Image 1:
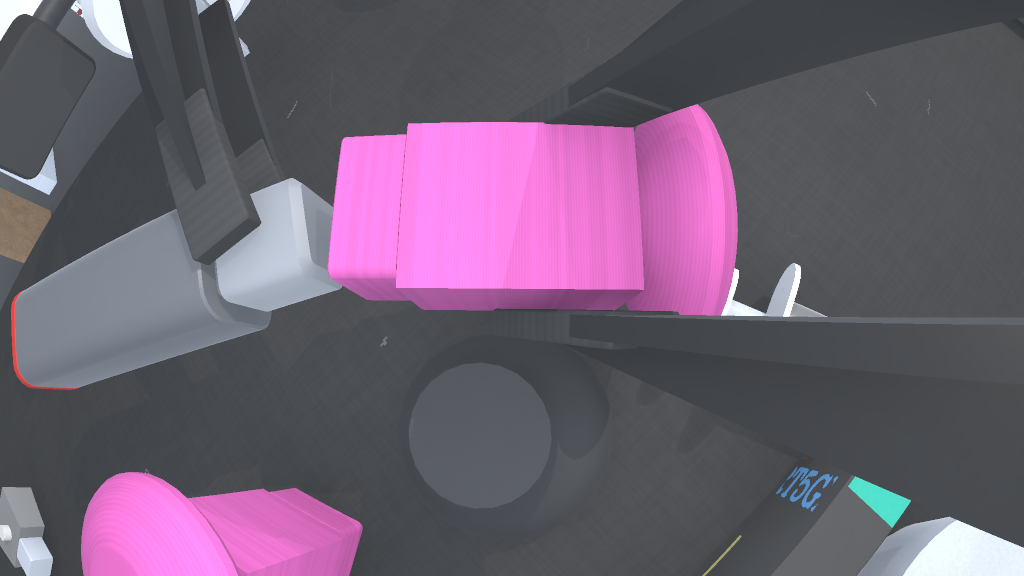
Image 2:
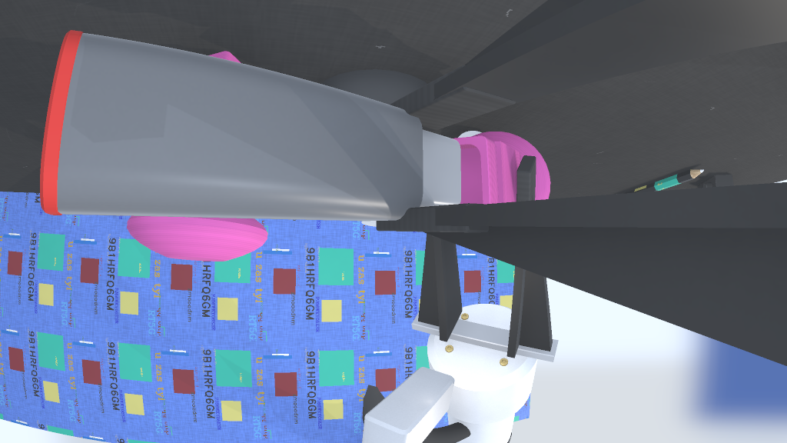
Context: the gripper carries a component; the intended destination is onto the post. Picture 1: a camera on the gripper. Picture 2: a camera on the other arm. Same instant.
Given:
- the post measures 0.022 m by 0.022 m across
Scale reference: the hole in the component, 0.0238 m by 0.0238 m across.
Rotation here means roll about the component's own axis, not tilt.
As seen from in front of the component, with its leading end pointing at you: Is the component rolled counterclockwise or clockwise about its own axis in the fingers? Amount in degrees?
9° counterclockwise
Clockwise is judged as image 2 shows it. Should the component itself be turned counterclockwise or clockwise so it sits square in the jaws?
clockwise
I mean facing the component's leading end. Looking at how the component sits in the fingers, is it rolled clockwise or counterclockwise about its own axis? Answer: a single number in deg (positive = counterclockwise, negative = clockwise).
9
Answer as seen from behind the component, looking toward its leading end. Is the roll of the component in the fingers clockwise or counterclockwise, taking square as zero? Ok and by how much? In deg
9° clockwise
